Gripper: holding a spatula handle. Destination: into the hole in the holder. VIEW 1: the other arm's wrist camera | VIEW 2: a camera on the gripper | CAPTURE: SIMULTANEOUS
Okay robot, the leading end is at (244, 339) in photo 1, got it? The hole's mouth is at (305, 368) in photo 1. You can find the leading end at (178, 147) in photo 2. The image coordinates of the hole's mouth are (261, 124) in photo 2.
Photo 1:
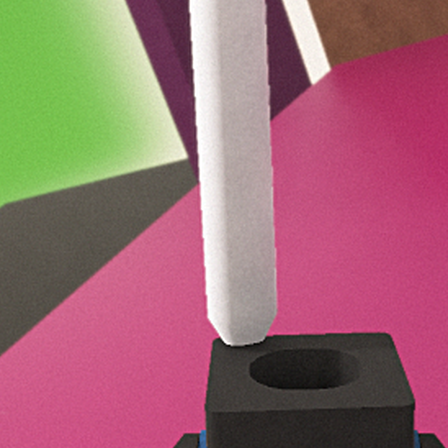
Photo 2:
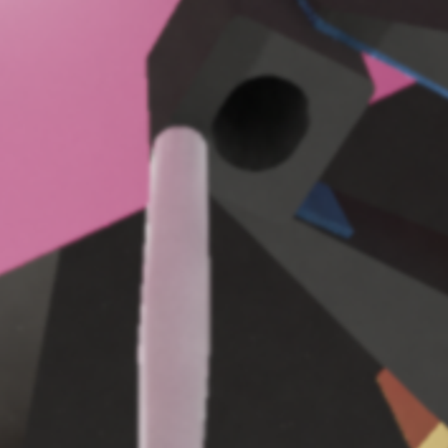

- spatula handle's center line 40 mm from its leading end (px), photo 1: (231, 77)
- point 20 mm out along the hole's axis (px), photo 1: (304, 235)
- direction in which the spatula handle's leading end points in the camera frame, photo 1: [0.03, 0.98, 0.22]
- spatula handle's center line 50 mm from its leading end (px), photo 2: (174, 327)
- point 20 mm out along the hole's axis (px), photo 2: (273, 185)
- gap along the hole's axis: 0.8 mm
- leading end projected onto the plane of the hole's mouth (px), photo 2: (178, 144)
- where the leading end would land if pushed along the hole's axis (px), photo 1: (244, 344)
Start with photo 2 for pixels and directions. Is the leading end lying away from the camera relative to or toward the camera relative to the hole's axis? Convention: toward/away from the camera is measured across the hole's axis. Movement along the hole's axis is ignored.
away
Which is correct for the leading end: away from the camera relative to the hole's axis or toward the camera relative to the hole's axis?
away
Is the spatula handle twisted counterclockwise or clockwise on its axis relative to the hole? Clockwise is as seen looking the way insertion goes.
counterclockwise
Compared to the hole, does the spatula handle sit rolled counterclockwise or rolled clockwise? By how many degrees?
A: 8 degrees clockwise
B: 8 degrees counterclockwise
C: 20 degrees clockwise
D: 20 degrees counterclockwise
D
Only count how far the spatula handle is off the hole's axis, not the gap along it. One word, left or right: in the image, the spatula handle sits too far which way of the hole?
left
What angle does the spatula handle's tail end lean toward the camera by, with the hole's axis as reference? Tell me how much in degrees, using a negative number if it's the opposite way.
1
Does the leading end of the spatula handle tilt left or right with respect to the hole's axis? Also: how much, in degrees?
right, 3 degrees
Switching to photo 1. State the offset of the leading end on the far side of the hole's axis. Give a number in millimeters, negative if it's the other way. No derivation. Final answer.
9.4
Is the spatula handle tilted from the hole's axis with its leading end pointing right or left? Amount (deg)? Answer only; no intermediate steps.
right, 1 degree
